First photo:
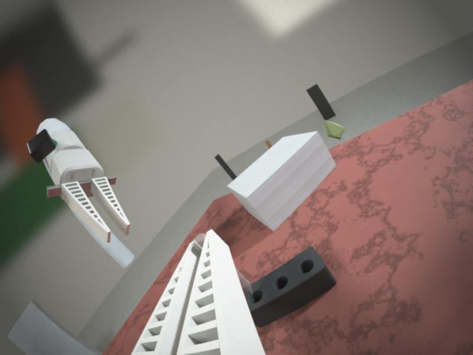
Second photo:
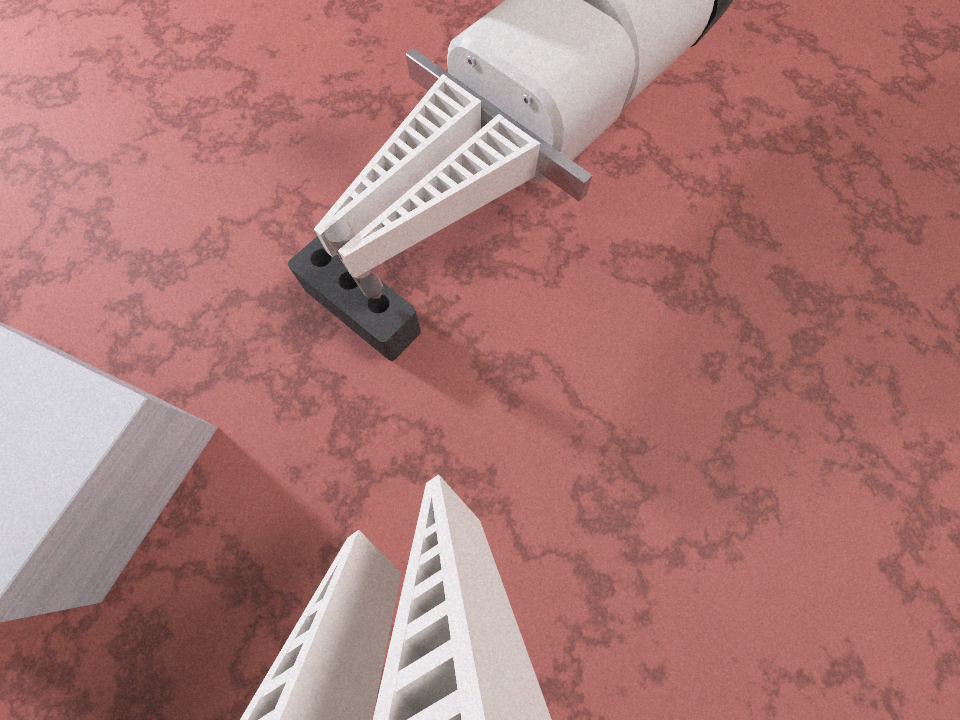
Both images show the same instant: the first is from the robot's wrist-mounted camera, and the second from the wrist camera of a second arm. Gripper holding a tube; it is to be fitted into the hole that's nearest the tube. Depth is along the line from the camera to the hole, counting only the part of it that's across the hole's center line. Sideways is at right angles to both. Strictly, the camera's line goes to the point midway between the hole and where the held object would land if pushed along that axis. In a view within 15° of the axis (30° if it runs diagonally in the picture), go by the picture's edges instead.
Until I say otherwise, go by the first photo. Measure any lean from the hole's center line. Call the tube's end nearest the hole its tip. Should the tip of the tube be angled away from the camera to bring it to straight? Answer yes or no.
yes
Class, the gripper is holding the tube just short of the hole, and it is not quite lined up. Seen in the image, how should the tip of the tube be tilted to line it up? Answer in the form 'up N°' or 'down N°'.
up 4°
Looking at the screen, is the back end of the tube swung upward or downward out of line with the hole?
upward
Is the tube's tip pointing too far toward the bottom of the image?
Yes
